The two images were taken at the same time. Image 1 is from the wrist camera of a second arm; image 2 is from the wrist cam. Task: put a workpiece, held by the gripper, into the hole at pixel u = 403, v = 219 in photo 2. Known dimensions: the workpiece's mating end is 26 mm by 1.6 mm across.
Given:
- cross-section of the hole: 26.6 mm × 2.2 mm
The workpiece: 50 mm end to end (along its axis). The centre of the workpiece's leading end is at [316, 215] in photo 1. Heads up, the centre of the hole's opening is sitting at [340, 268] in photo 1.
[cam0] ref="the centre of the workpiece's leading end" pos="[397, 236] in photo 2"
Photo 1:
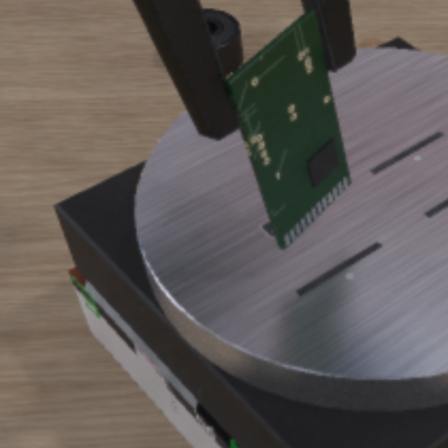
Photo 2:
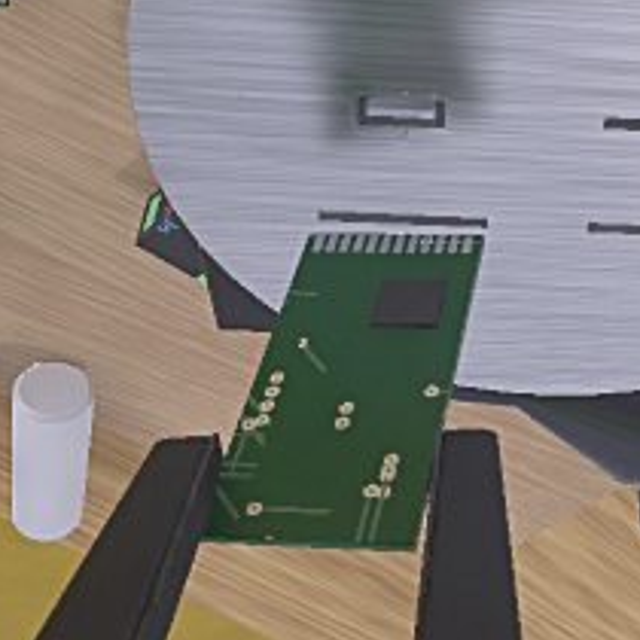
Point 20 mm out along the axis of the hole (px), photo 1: [337, 209]
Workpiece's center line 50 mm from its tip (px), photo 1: [270, 46]
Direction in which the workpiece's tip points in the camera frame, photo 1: [0.09, 0.55, 0.83]
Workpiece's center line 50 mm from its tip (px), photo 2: [305, 541]
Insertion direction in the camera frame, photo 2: [-0.04, -0.78, 0.63]
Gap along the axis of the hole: 12 mm
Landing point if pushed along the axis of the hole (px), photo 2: [402, 180]
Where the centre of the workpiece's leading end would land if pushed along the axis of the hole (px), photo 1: [318, 249]
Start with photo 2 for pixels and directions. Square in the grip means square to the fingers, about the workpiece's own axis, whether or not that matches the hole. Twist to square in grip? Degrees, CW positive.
+5°
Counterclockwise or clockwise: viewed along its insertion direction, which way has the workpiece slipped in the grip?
It has slipped counterclockwise in the grip.
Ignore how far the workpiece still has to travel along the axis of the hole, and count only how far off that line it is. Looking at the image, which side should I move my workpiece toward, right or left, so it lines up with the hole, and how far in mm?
Right, 1 mm
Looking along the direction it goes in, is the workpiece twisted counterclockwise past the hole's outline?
Yes.
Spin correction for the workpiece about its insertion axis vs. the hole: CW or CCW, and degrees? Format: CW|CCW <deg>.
CW 11
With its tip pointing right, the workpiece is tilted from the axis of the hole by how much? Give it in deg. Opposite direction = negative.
8
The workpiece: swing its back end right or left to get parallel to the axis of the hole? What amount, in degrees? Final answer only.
Right, 8°
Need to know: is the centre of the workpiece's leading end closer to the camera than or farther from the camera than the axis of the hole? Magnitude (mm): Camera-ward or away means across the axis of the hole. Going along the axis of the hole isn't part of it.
Closer, 9 mm
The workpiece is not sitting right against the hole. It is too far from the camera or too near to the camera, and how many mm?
Too near to the camera, by 9 mm.
